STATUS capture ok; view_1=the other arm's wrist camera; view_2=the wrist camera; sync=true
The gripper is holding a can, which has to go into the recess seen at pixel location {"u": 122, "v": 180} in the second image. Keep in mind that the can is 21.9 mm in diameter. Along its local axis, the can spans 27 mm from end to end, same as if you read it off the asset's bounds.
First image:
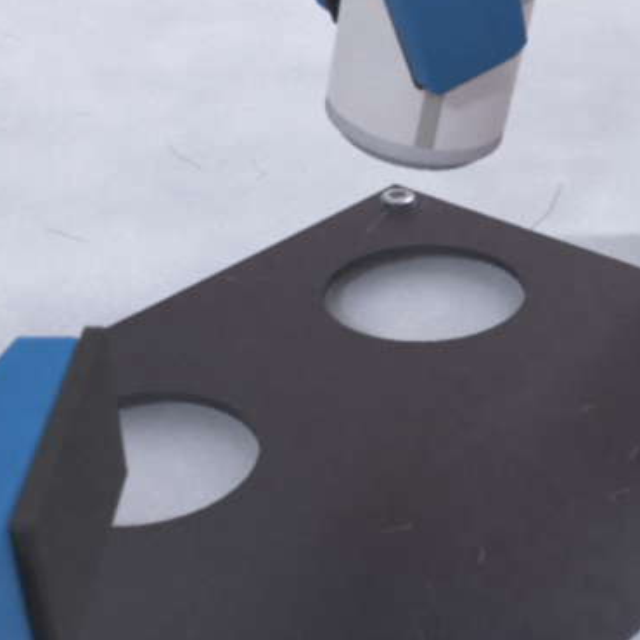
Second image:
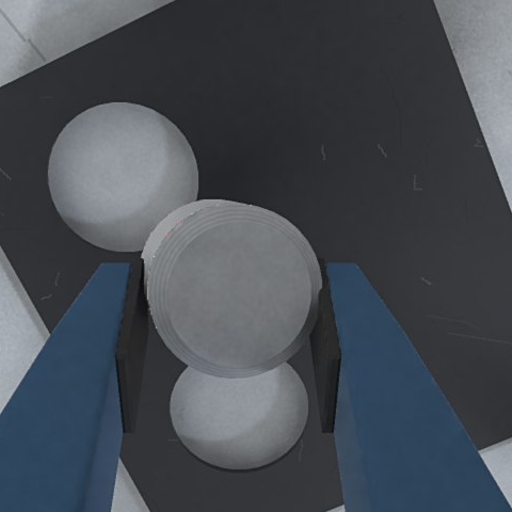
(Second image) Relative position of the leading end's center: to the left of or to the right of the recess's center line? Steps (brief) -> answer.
Leading end at (209, 269), recess at (122, 180)
Gap along the axis ≈ 32.1 mm
Pushed straight in, it lands at (214, 224)
Its miss has a component of 90.6 px right
Scale that way ≈ 5.23 px/mm
Offset = 90.6 / 5.23 = 17.3 mm
Answer: Right
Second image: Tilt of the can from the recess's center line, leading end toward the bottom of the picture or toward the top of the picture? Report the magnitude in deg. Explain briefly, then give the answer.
Leading end at (209, 269)
20 mm back along its center line: (231, 287)
If it were straight, that would be at (206, 311)
The difference has a component of 22.6 px toward the top of the picture
At about 7.32 px/mm, that's 22.6 / 7.32 = 3.1 mm
Its back end leans asin(3.1 / 20) = 9° that way, so its leading end points toward the bottom of the picture
Answer: Down, 9 degrees
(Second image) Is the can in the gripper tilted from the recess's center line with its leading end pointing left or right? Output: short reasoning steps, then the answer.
Leading end at (209, 269)
20 mm back along its center line: (231, 287)
If it were straight, that would be at (206, 311)
The difference has a component of 25.1 px right
At about 7.68 px/mm, that's 25.1 / 7.68 = 3.3 mm
Its back end leans asin(3.3 / 20) = 9° that way, so its leading end points left
Answer: Left
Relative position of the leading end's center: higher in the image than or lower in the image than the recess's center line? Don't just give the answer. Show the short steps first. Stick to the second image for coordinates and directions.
Leading end at (209, 269), recess at (122, 180)
Gap along the axis ≈ 32.1 mm
Pushed straight in, it lands at (214, 224)
Its miss has a component of 44.6 px toward the bottom of the picture
Scale that way ≈ 5.16 px/mm
Offset = 44.6 / 5.16 = 8.6 mm
Answer: Lower
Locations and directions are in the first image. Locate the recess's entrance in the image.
(424, 290)
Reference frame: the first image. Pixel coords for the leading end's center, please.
(411, 133)
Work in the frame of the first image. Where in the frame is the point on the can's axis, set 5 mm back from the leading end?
(418, 96)
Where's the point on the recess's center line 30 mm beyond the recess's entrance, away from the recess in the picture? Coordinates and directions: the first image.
(417, 90)
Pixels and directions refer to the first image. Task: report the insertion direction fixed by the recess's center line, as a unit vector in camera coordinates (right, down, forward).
[0.01, 0.85, 0.52]
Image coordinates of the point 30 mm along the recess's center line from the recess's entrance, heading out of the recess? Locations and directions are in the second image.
(97, 212)
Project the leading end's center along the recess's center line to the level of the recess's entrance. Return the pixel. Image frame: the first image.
(419, 359)
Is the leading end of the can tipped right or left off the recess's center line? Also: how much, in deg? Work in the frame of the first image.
Left, 12 degrees
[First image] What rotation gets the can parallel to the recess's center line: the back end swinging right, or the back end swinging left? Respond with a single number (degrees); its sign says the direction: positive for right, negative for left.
-12
